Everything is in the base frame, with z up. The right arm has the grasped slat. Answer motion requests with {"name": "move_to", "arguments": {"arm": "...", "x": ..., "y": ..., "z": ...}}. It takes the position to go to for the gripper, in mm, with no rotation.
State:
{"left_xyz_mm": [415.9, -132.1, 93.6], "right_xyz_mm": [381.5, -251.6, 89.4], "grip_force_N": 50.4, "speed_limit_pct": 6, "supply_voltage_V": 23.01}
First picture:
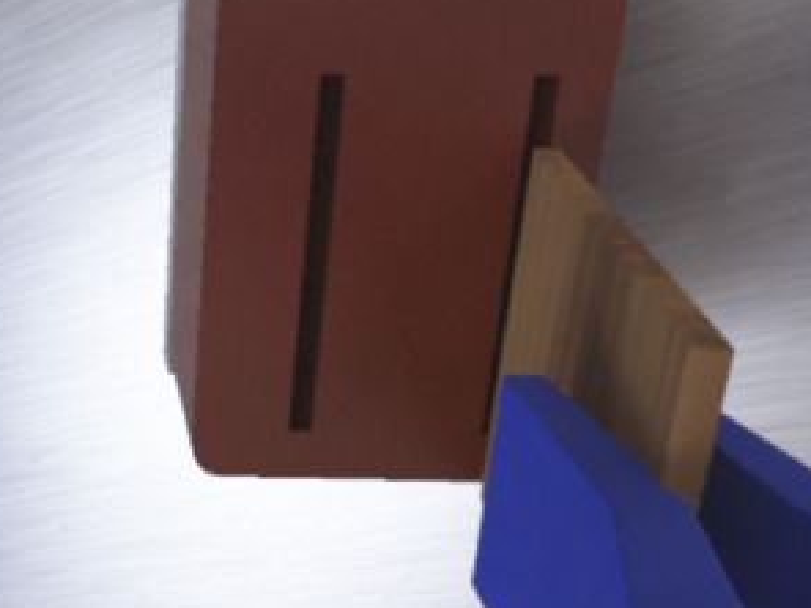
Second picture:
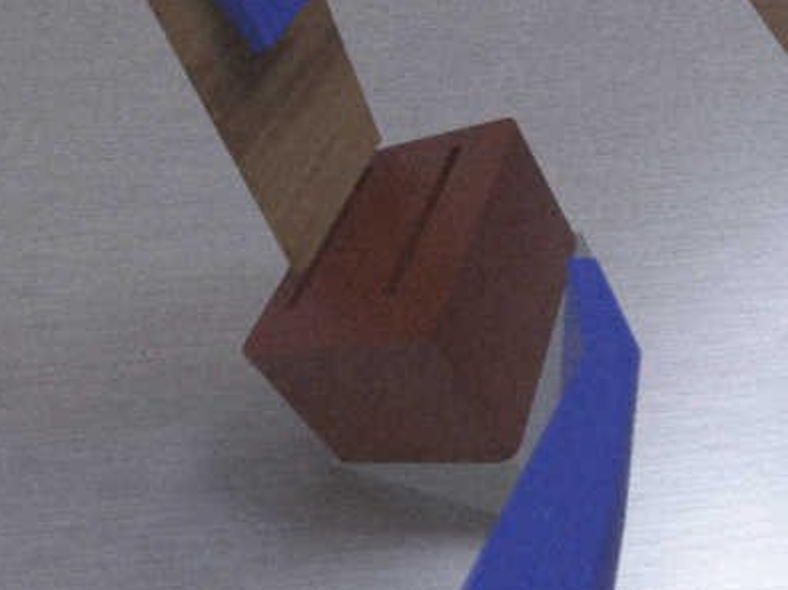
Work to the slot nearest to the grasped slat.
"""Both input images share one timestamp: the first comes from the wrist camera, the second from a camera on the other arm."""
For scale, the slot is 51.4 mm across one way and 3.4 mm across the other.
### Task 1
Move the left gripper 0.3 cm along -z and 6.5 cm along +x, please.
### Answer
{"name": "move_to", "arguments": {"arm": "left", "x": 480.9, "y": -132.1, "z": 90.6}}
